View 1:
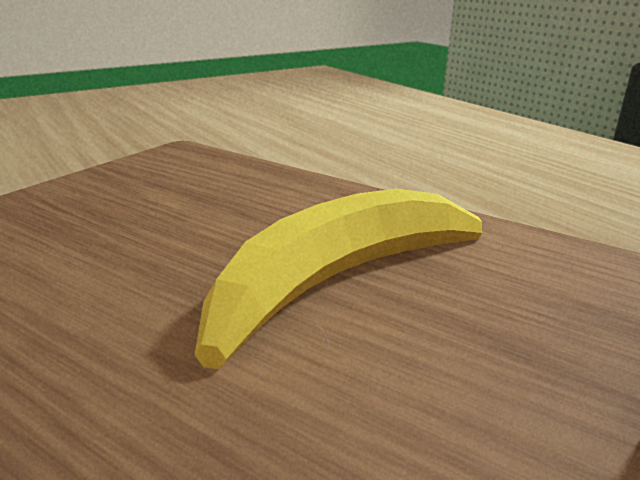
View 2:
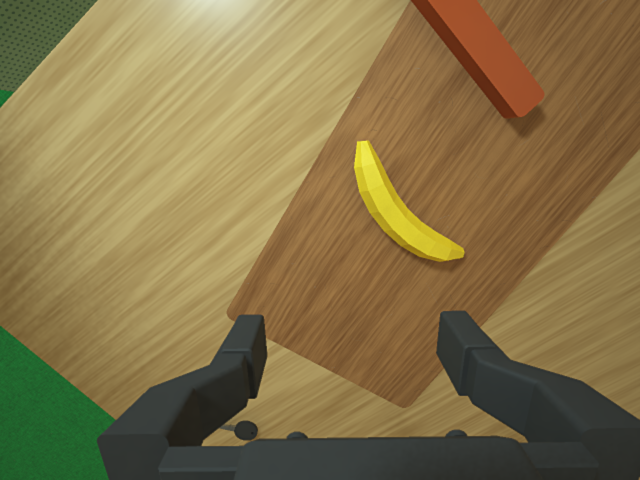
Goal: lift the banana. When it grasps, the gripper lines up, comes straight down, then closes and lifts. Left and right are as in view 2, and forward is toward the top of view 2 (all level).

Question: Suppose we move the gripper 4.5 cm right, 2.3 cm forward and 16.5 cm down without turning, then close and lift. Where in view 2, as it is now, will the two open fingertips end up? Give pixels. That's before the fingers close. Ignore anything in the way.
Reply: (346, 205) and (426, 203)

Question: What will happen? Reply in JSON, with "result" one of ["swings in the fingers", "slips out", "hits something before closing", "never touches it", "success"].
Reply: {"result": "success"}

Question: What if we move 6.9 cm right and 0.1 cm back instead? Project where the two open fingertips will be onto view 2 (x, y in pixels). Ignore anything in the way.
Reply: (432, 340) and (606, 337)

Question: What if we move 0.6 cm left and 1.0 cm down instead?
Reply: (257, 322) and (416, 319)
